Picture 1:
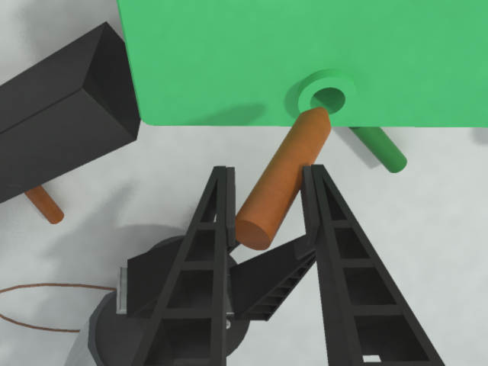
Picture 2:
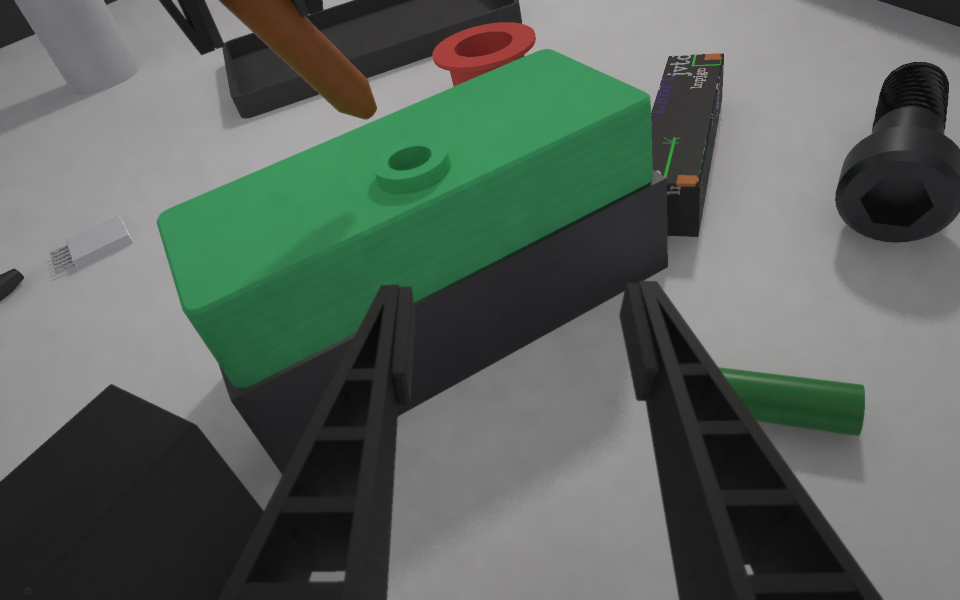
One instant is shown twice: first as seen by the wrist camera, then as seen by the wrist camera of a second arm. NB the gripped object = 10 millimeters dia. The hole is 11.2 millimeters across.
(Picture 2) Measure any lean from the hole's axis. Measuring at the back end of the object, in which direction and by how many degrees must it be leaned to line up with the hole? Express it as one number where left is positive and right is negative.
-25.7°
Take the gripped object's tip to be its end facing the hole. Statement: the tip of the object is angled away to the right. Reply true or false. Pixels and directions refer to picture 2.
true
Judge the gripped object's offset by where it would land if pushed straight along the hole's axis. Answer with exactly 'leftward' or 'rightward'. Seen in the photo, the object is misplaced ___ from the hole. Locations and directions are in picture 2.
leftward
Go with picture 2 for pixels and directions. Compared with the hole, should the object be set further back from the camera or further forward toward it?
Further forward
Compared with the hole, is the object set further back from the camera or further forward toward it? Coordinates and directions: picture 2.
Further back
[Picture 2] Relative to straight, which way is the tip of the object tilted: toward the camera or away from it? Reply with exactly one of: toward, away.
away
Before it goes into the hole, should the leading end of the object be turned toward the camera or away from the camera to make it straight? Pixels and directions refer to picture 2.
toward
